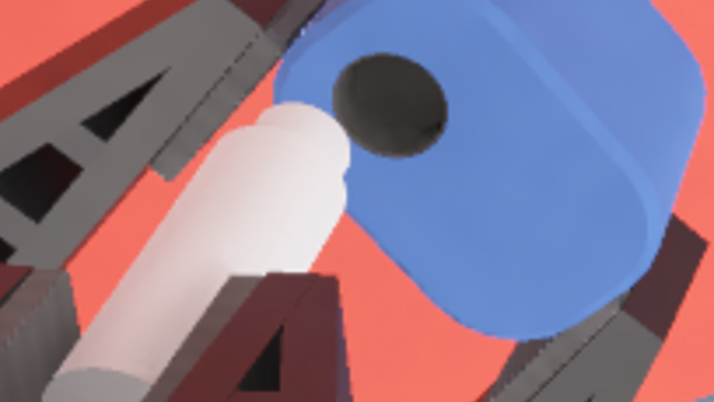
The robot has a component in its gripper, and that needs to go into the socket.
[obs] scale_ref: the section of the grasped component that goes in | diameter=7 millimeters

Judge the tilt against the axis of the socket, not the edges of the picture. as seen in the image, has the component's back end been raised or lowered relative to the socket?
it's been lowered.

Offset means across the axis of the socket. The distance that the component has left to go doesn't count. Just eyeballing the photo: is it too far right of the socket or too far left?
It's too far left.

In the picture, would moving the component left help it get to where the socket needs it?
No

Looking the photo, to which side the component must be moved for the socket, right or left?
Right

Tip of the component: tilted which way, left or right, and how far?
7° to the right
